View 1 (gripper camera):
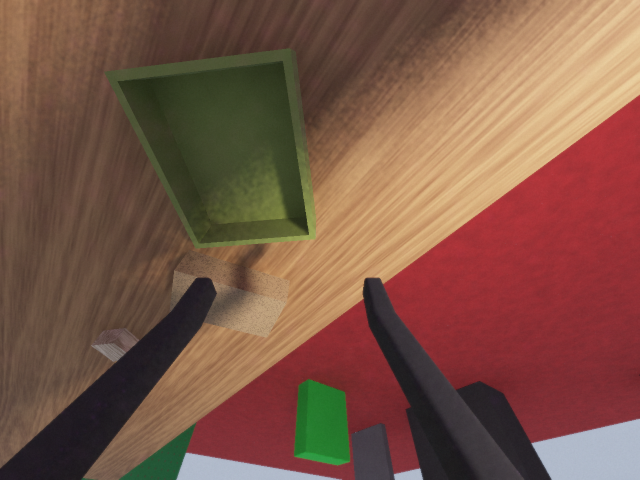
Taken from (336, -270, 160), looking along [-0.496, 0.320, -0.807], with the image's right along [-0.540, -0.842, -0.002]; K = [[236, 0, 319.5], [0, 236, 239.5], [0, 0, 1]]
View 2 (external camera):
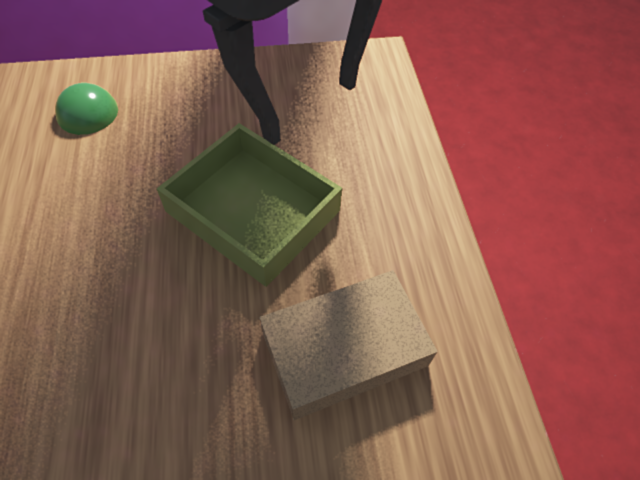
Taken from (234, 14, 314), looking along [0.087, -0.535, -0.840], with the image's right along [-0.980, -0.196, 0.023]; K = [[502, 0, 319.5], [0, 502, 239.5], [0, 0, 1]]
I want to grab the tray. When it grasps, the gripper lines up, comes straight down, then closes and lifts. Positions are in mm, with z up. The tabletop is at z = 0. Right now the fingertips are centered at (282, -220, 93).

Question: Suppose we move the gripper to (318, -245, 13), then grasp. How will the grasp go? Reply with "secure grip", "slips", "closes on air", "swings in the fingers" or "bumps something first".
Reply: secure grip

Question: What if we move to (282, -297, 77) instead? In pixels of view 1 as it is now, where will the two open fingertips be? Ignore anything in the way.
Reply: (379, 173) and (548, 173)

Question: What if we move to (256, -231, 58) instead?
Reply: (285, 259) and (392, 258)

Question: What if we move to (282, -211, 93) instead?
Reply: (199, 294) and (344, 294)

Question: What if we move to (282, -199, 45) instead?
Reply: (218, 240) and (320, 239)

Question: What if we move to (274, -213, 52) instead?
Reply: (242, 245) and (349, 245)

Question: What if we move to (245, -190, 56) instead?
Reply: (245, 294) and (339, 294)

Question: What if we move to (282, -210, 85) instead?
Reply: (205, 281) and (340, 281)
